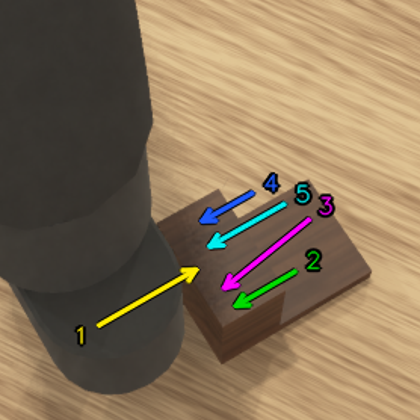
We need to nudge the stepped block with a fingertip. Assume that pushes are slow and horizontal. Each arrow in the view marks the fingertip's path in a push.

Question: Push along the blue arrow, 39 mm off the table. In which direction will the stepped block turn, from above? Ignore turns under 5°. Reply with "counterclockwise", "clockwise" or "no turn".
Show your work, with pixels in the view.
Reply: The push goes from [252, 193] to [202, 221].
In the view, it goes mostly left.
The center of mass is at [235, 273]. Projected to the push's height, it's at [236, 263].
The push's line passes above the center of mass.
Pushing left, above the center of mass, turns it counterclockwise.
Answer: counterclockwise
